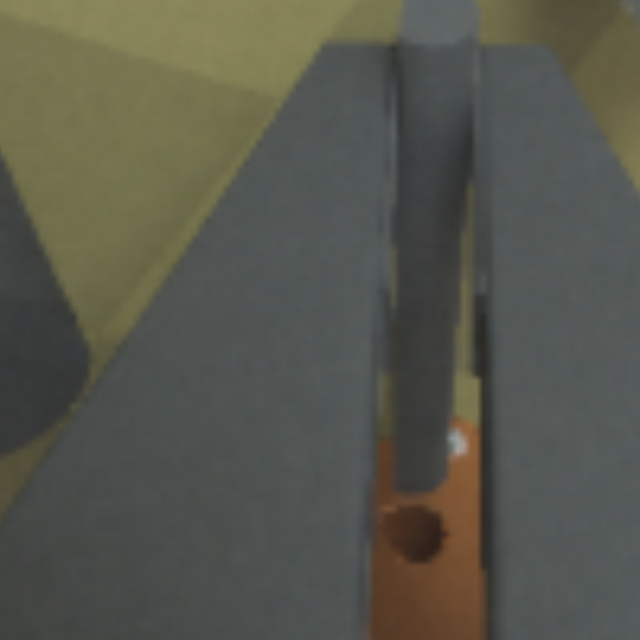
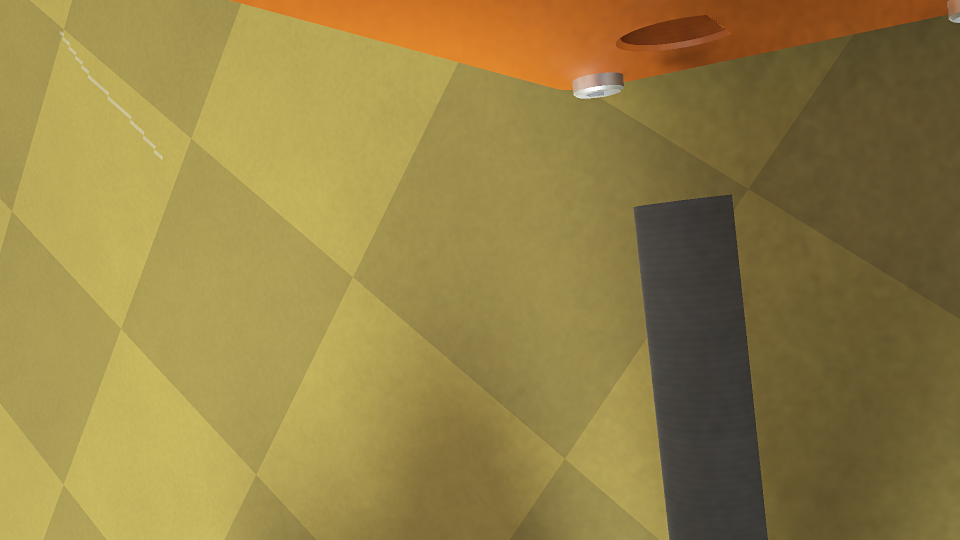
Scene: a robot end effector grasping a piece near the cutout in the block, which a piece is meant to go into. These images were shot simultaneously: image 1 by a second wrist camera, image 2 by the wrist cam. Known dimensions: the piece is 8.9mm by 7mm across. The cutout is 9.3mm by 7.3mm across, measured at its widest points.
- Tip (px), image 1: (413, 466)
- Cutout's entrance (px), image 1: (410, 532)
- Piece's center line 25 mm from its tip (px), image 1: (417, 359)
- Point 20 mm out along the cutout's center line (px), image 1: (414, 457)
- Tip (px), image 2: (687, 200)
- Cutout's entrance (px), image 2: (680, 34)
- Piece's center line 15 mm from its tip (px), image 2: (706, 378)
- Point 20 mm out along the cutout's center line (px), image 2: (705, 286)
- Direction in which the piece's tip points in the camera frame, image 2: [-0.12, -0.99, -0.03]
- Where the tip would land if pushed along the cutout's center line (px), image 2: (671, 43)
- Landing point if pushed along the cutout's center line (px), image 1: (411, 514)
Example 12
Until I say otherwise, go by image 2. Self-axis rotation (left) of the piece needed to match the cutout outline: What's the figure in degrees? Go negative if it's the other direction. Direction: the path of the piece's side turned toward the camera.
30
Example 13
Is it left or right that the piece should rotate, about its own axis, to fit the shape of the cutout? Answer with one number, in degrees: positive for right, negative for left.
-30
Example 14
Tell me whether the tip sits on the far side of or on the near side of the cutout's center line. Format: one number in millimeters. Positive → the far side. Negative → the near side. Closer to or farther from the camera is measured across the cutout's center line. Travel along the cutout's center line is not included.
2.7
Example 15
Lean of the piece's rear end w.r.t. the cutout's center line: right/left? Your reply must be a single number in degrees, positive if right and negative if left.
0
